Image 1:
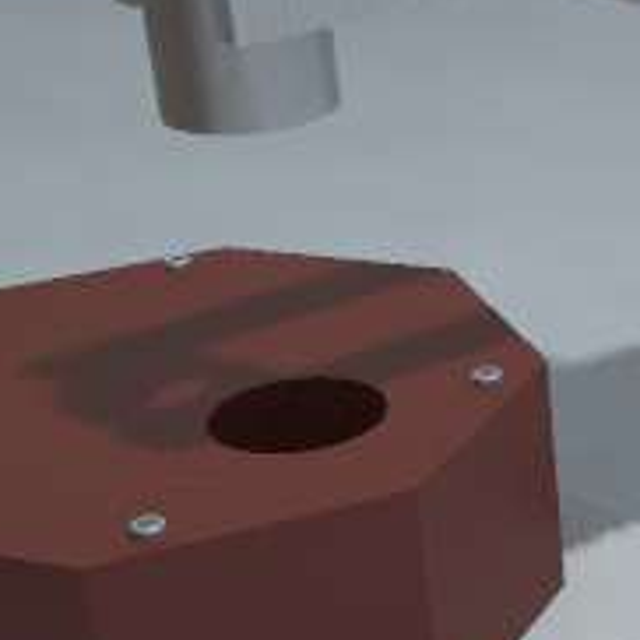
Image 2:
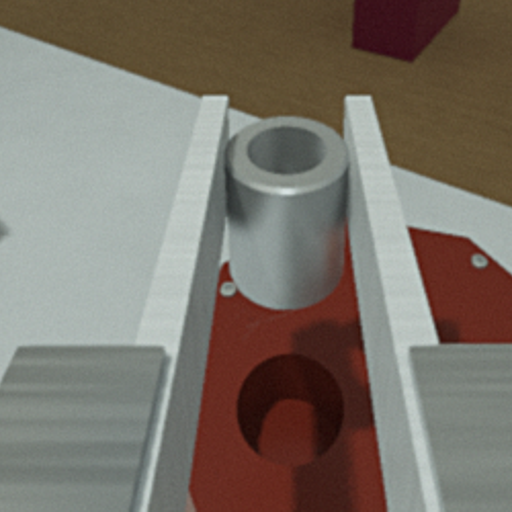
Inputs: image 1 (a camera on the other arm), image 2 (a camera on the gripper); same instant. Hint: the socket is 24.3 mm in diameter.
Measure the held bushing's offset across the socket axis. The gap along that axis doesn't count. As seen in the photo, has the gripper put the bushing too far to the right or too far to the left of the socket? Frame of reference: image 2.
It has put it too far to the left.
